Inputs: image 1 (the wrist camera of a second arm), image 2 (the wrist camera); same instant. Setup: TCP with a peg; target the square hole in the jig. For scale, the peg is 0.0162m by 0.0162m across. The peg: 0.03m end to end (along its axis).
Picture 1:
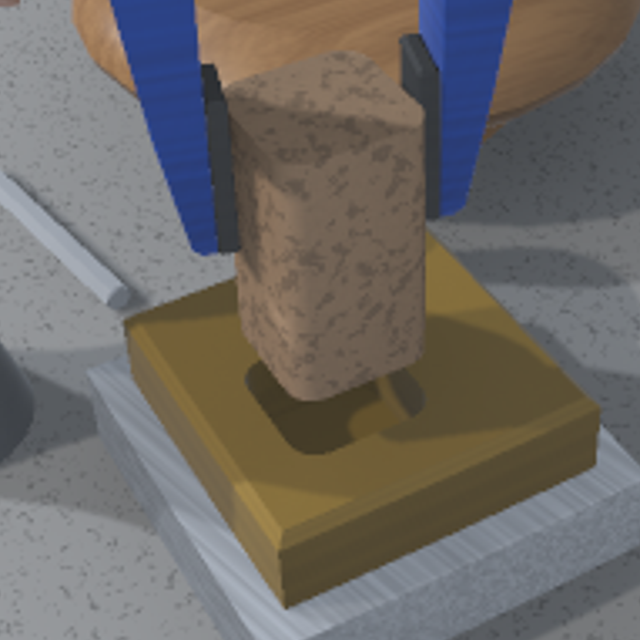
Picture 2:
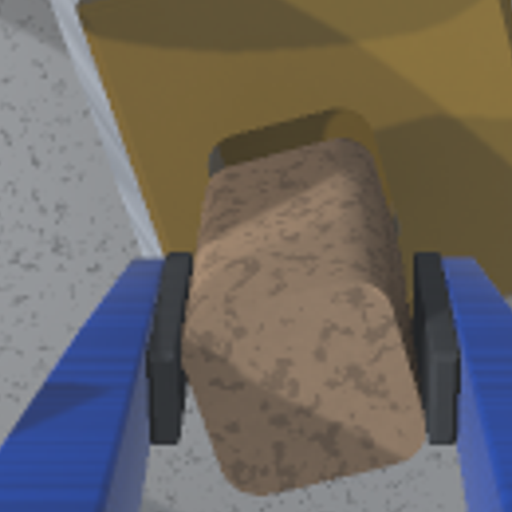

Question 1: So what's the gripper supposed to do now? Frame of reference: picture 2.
It's lined up and straight, so guide it straight in.
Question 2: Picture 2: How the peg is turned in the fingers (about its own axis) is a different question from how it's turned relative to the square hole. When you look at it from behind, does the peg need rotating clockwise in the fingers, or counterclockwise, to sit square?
clockwise
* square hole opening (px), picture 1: (334, 388)
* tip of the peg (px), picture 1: (332, 336)
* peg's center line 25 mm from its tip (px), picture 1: (322, 144)
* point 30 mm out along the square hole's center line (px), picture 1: (320, 168)
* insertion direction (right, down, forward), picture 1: [0.04, 0.77, 0.64]
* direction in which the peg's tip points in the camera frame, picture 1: [0.03, 0.77, 0.64]
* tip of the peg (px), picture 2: (304, 230)
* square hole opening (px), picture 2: (304, 198)
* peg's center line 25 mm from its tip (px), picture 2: (304, 361)
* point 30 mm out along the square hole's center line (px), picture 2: (300, 345)
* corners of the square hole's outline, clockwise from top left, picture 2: (198, 144), (363, 100), (407, 251), (248, 291)
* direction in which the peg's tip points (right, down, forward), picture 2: [0.00, -0.38, 0.92]
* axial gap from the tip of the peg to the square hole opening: 7.7 mm
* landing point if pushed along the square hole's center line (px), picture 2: (305, 198)
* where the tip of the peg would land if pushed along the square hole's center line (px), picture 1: (335, 388)
